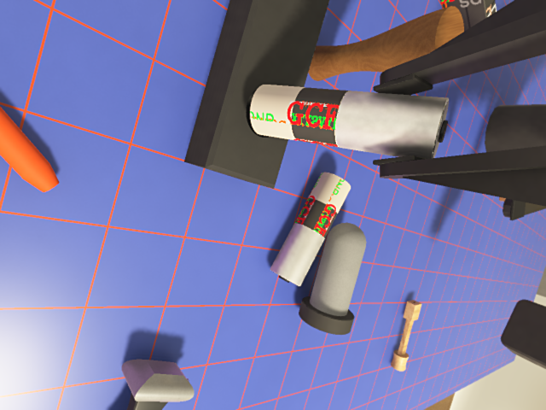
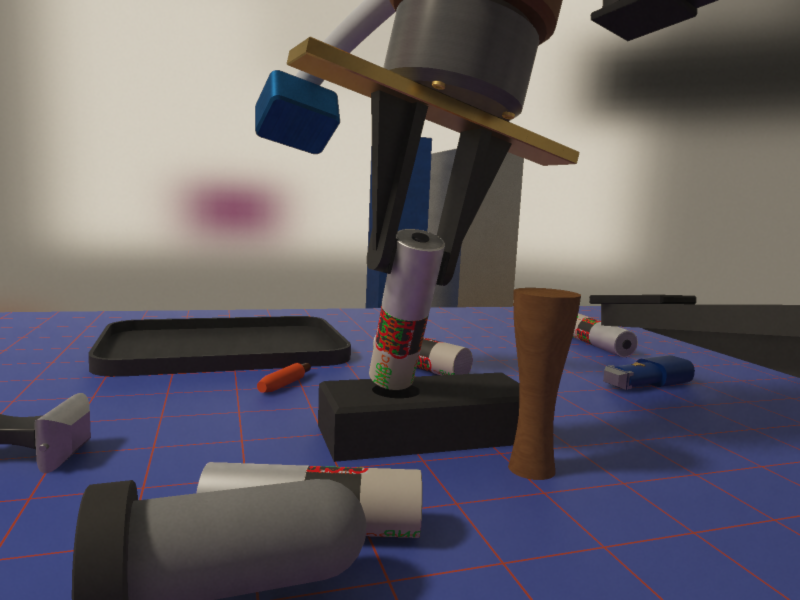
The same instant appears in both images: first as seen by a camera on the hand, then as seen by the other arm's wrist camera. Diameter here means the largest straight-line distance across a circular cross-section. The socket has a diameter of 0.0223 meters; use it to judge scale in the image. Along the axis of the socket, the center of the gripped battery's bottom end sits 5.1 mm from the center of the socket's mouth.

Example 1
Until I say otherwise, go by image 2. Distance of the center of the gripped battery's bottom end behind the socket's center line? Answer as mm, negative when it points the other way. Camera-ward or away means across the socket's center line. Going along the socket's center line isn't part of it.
5.0
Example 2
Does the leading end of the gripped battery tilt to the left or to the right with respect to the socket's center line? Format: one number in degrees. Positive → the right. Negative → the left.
-8
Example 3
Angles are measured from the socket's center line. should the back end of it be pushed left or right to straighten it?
left
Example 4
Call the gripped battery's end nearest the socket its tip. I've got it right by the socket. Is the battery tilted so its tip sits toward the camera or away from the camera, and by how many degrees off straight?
Tip away from the camera, 20°
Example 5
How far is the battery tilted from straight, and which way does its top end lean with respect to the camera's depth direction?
20 degrees, top end toward the camera
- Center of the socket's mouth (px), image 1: (265, 112)
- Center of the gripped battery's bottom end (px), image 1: (263, 110)
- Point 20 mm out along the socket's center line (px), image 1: (296, 112)
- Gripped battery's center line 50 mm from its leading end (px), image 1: (379, 123)
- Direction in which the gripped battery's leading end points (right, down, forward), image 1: [-0.85, -0.24, 0.47]
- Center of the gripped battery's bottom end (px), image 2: (391, 376)
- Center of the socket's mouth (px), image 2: (396, 390)
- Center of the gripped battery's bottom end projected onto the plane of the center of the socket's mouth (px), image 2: (390, 386)
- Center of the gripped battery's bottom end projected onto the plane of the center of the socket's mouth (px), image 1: (256, 110)
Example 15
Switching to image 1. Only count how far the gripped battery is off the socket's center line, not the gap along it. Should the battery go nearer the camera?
No
